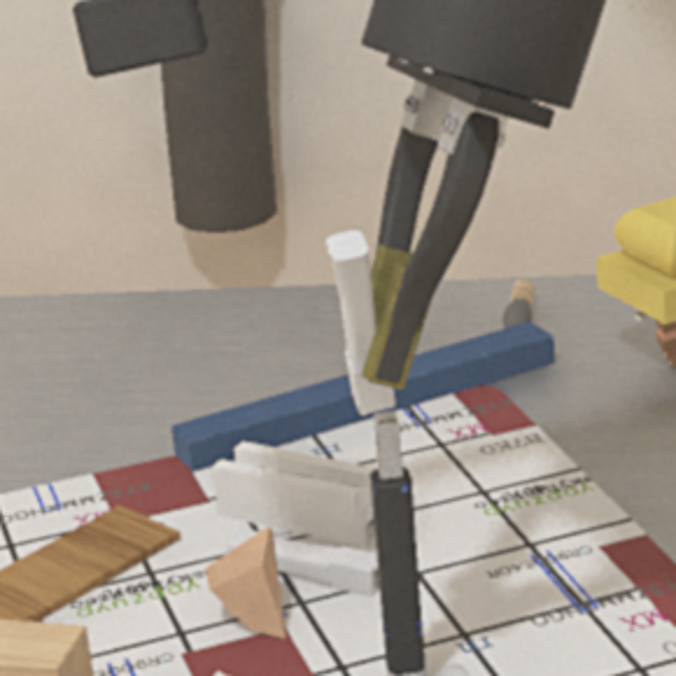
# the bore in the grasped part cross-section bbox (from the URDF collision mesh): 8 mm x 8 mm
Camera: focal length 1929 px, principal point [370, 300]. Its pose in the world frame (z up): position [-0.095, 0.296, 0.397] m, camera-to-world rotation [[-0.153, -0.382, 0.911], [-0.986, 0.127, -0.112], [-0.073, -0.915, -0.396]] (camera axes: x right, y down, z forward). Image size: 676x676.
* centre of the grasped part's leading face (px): [374, 399]
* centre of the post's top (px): [386, 415]
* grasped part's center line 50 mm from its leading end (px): [353, 280]
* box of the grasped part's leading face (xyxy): [352, 384, 396, 415]
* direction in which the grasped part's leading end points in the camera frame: [0.13, 0.78, 0.61]
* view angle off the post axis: 63.3°
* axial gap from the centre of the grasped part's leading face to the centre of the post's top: 6.3 mm
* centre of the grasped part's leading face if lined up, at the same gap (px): [384, 398]
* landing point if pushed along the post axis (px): [375, 416]

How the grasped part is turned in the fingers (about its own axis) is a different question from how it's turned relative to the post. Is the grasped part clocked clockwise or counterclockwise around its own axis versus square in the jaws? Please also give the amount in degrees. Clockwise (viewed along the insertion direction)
Hard to tell from this view: somewhere between 9.0° clockwise and 21.0° counterclockwise. A closer look or another angle would help.

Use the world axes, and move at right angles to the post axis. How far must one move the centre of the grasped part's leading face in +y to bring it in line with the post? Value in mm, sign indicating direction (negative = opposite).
-3.5

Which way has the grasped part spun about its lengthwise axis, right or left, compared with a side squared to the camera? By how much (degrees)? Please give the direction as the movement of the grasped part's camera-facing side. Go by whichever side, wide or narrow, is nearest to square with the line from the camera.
Hard to tell from this view: somewhere between 10.0° left and 20.0° right. A closer look or another angle would help.

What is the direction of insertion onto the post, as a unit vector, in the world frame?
[0.00, 0.00, -1.00]

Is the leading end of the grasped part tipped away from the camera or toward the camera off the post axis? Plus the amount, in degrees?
away, 14.0°

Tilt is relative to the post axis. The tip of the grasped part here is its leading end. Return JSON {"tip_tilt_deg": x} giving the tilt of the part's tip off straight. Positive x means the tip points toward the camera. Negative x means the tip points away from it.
{"tip_tilt_deg": -14.0}

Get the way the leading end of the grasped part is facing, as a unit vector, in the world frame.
[0.23, -0.10, -0.97]

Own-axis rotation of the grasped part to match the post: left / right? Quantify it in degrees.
Hard to tell from this view: probably between 15.0° left and 15.0° right. A closer look or another angle would help.

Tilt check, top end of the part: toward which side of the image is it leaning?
Left

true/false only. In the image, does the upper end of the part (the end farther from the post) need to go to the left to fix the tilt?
false
